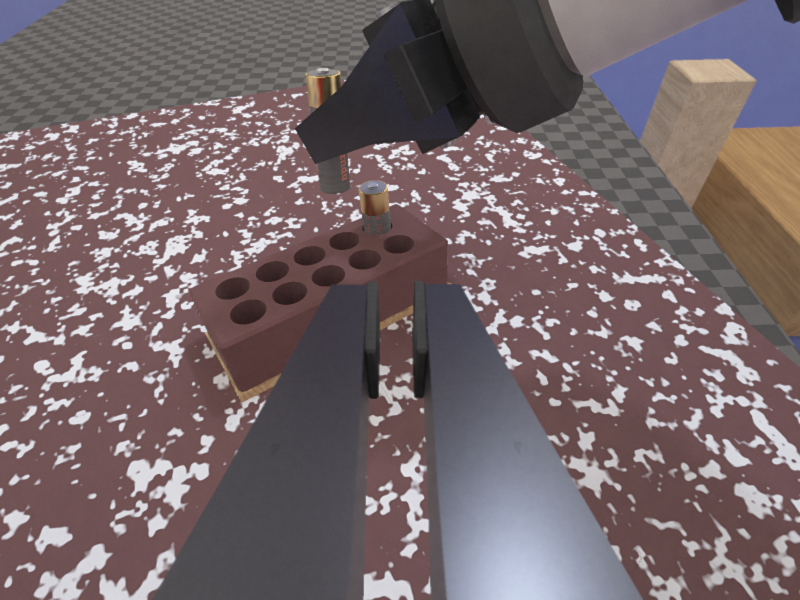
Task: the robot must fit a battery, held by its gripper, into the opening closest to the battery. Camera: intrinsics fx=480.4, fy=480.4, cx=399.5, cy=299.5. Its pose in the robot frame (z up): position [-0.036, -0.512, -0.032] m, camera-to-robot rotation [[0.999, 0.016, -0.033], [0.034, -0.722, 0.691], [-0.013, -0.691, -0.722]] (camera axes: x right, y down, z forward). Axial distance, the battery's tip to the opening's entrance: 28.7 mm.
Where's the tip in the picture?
(335, 188)

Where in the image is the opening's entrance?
(344, 240)

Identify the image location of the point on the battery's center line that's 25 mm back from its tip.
(329, 134)

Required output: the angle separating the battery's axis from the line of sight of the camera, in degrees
66.9

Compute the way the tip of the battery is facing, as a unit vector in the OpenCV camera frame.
[0.02, 0.80, 0.60]

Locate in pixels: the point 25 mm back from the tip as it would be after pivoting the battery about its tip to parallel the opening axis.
(326, 136)

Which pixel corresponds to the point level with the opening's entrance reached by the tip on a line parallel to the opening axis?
(343, 238)

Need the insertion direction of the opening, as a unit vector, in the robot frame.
[0.05, -0.07, -1.00]

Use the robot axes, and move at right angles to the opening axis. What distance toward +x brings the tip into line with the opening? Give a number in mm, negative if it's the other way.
+0.7

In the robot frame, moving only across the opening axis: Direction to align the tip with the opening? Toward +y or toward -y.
-y

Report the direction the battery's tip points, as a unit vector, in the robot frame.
[0.01, -0.17, -0.99]

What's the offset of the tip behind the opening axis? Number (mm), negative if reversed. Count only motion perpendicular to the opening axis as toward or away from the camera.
+1.9

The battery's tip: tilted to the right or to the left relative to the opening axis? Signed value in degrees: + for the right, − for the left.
-3.3

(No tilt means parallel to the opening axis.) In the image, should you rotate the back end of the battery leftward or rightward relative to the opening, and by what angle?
Leftward, 3.3°

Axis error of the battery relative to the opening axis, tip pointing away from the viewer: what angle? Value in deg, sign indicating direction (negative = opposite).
-5.2

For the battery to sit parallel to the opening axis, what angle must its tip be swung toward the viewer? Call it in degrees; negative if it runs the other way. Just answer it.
-5.2
